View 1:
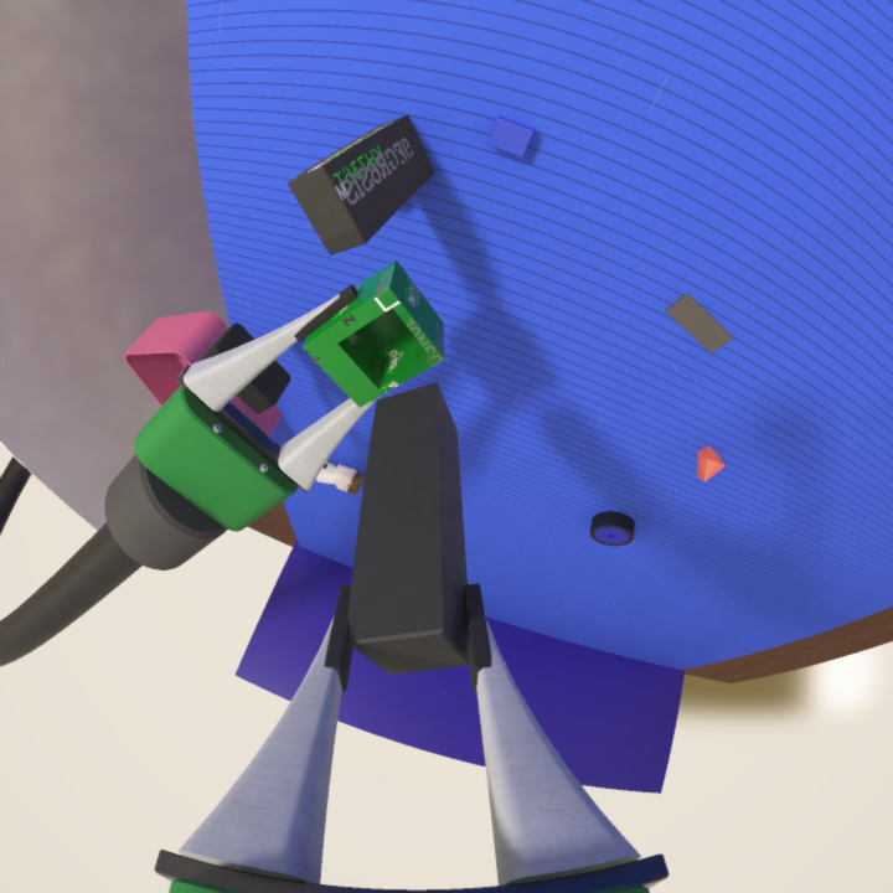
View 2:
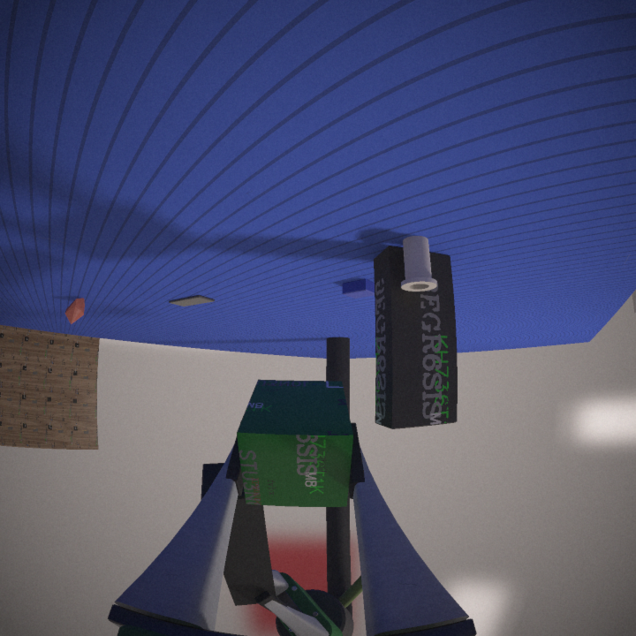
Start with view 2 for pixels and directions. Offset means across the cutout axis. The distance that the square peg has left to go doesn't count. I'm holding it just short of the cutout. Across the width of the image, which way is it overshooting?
To the left.
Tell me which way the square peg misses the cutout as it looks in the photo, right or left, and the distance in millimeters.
Left, 32.2 millimeters
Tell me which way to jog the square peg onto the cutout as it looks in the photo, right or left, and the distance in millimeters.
Right, 32.2 millimeters
